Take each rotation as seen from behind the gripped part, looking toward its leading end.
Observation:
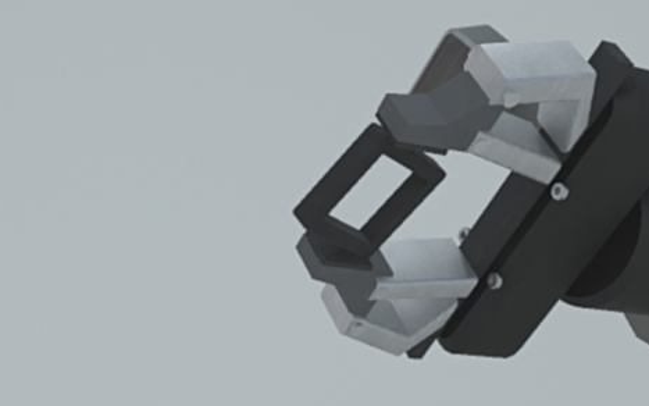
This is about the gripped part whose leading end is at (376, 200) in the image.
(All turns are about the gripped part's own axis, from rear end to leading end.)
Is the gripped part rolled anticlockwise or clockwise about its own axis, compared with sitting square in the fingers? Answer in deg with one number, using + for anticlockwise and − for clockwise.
+20
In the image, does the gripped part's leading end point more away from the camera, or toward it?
Toward
